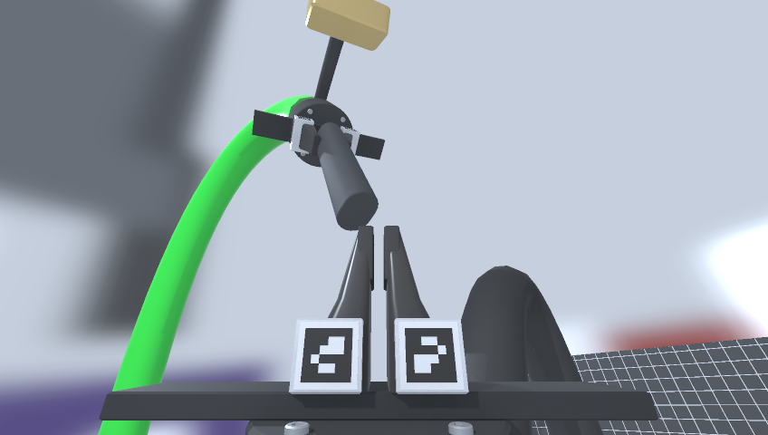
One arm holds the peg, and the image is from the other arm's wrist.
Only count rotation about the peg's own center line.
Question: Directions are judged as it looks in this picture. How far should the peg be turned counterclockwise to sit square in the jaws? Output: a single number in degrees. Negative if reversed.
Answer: +15
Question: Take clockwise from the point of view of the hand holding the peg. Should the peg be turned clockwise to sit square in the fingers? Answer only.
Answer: yes
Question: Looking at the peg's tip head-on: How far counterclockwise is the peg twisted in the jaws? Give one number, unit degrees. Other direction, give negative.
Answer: -15
